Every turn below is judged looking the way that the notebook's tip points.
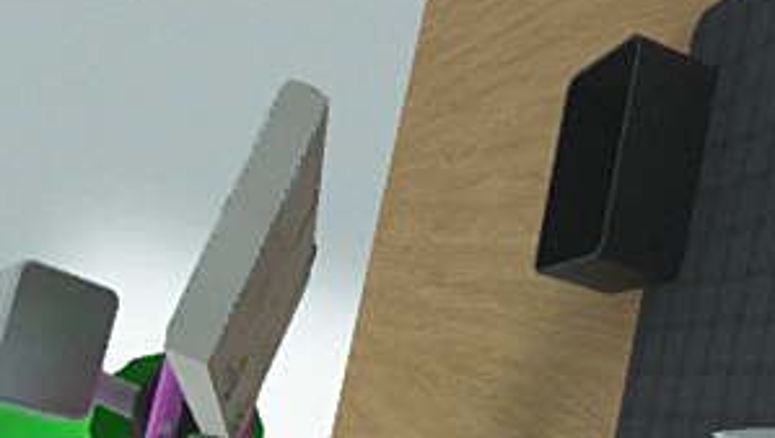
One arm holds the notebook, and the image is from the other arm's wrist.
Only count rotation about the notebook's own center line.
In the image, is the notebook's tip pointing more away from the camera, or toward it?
toward
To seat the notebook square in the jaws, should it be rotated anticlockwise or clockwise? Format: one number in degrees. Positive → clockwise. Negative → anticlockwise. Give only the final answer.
10
